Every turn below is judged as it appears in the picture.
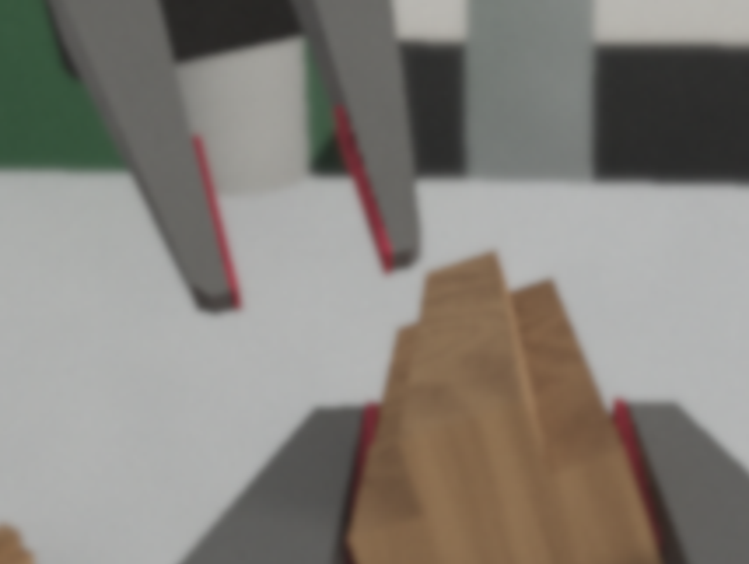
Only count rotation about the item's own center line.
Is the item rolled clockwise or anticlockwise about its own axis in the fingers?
anticlockwise

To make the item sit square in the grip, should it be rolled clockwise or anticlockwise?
clockwise
